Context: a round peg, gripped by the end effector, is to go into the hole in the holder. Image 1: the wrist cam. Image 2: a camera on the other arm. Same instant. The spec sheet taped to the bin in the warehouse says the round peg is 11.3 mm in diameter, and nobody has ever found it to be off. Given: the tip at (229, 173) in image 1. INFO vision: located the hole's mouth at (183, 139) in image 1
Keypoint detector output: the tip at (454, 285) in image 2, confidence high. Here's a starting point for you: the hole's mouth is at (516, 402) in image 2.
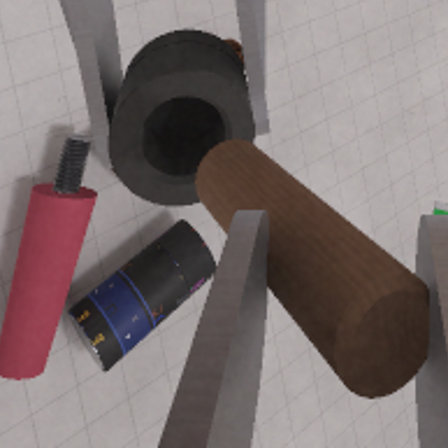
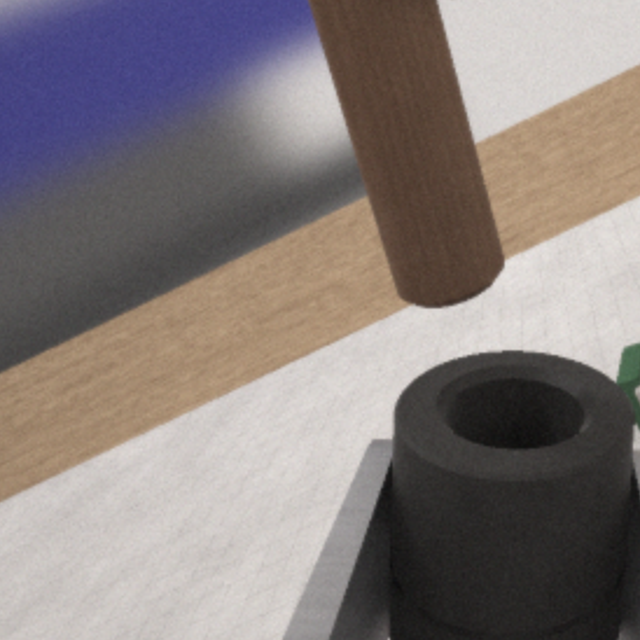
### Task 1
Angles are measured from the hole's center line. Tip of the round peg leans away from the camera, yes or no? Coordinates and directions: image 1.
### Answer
Yes
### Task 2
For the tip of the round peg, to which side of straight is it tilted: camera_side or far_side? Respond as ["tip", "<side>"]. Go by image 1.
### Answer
["tip", "far_side"]
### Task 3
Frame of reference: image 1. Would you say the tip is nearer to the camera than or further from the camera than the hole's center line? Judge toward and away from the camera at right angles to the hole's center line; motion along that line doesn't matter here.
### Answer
further
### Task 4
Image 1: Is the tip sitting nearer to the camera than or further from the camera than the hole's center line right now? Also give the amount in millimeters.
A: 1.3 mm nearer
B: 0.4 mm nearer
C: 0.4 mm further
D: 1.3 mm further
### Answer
D
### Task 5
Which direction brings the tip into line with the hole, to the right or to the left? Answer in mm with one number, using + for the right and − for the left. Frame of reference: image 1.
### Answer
-7.1
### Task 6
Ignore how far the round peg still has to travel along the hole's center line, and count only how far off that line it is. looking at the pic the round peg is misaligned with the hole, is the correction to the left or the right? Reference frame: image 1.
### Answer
to the left
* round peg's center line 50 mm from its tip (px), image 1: (385, 331)
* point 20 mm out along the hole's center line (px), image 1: (180, 200)
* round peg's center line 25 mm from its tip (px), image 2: (388, 49)
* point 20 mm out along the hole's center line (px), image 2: (525, 212)
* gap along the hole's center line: 11.4 mm
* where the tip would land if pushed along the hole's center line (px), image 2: (450, 389)
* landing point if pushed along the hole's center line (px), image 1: (226, 141)
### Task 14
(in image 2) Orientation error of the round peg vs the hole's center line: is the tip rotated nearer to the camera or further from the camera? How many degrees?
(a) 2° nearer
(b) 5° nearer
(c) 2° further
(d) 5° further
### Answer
d
